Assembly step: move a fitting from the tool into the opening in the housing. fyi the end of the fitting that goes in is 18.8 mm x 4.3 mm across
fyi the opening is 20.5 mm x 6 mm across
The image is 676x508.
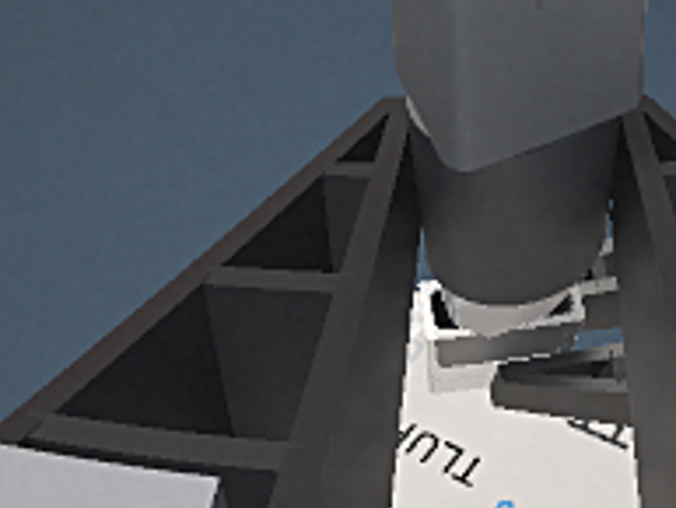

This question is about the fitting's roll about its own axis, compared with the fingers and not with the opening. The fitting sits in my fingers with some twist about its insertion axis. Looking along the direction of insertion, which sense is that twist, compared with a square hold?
Counterclockwise
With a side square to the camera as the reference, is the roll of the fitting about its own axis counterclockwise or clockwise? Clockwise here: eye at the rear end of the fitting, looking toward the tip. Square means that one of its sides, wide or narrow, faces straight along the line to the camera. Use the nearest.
Counterclockwise
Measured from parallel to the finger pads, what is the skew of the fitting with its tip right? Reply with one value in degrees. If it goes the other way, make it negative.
0
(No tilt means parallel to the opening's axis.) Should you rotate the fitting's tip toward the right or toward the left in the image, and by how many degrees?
Toward the left, 4°
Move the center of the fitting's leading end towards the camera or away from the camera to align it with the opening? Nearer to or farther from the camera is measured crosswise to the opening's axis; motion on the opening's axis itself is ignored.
Away
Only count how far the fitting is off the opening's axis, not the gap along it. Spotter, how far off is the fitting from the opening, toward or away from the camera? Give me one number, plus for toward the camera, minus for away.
+7.4 mm
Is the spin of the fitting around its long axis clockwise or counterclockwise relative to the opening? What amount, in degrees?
Counterclockwise, 15 degrees
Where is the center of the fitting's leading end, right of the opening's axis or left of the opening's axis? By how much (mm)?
Right, 2.5 mm
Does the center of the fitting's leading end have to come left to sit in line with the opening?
Yes
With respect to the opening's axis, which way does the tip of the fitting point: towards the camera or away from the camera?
Towards
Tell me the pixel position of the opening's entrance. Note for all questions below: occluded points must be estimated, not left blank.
(501, 301)
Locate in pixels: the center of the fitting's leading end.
(516, 320)
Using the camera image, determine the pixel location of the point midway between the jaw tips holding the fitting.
(516, 159)
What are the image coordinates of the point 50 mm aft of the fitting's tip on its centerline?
(516, 95)
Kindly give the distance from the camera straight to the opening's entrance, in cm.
16.4 cm
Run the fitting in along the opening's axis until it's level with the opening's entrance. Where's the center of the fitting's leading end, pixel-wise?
(511, 348)
